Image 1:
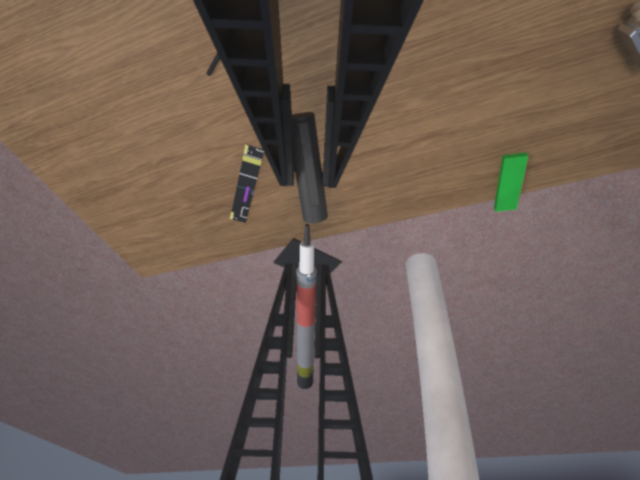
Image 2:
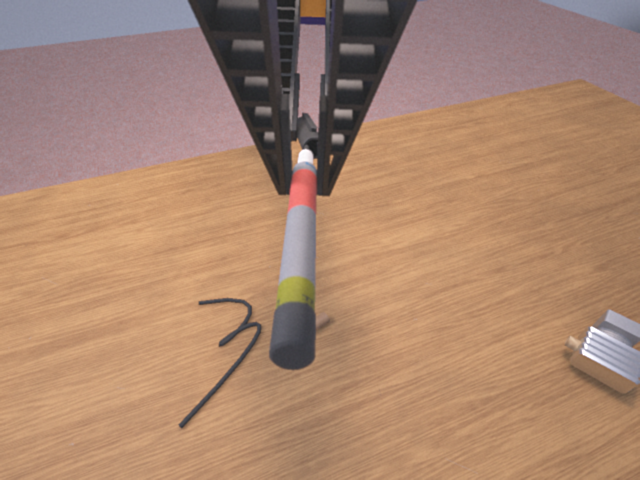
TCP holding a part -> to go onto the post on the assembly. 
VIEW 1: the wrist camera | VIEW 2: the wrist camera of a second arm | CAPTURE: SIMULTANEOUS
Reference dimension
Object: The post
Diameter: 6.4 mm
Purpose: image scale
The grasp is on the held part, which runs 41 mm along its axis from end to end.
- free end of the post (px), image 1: (307, 225)
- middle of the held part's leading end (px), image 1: (315, 218)
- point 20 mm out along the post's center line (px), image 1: (307, 181)
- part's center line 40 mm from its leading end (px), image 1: (300, 118)
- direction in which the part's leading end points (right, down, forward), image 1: [0.13, 0.87, 0.48]
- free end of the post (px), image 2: (306, 147)
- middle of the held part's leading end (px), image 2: (314, 148)
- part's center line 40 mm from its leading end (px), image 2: (302, 126)
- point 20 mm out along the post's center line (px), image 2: (307, 130)
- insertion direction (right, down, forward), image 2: [0.00, 0.60, -0.80]
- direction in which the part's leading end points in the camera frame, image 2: [0.17, 0.50, -0.85]
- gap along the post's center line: 2.6 mm
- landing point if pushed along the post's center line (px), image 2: (314, 150)
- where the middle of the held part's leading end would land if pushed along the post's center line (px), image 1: (315, 223)
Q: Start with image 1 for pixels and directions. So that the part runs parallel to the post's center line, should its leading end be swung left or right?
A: left
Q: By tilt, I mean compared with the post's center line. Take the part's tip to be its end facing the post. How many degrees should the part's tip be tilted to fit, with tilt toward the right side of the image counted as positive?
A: -9°
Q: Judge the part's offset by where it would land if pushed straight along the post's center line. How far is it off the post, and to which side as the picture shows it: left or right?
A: 3.4 mm to the right
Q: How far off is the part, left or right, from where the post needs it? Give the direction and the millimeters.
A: 3.4 mm right
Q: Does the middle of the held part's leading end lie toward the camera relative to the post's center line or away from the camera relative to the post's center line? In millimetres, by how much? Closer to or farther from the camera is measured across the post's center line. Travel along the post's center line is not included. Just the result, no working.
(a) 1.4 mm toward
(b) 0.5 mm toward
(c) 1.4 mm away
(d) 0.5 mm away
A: c
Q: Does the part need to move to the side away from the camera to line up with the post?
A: No
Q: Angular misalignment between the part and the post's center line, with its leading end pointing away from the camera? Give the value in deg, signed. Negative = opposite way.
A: -7
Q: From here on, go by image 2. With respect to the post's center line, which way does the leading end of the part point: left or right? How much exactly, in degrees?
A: right, 9°
